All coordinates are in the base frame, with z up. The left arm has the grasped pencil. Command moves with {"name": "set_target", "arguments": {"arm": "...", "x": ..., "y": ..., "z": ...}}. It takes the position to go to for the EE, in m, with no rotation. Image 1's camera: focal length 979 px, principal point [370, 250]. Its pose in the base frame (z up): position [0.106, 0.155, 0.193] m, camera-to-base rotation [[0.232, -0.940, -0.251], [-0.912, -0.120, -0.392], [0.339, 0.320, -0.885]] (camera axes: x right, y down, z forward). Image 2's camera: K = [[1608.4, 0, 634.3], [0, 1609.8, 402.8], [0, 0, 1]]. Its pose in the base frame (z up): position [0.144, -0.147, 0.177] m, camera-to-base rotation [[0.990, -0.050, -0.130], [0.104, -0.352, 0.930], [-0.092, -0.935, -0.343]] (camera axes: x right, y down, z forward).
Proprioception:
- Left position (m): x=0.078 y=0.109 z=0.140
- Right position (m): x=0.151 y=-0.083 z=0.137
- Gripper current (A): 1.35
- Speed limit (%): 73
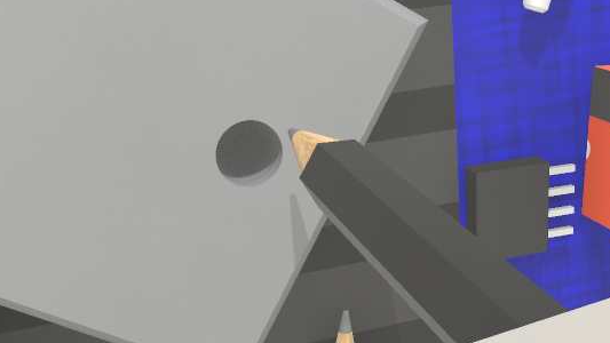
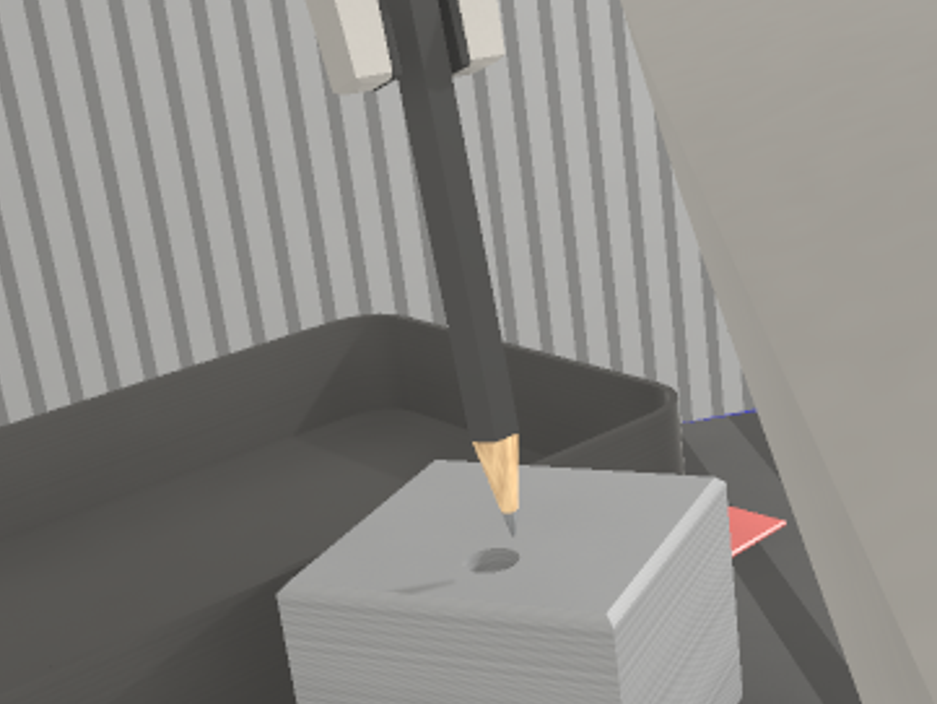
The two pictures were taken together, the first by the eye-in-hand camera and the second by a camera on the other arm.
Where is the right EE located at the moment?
x=0.151 y=-0.083 z=0.137
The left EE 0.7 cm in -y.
{"name": "set_target", "arguments": {"arm": "left", "x": 0.078, "y": 0.102, "z": 0.140}}
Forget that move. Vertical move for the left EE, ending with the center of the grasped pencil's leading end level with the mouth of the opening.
{"name": "set_target", "arguments": {"arm": "left", "x": 0.078, "y": 0.109, "z": 0.133}}
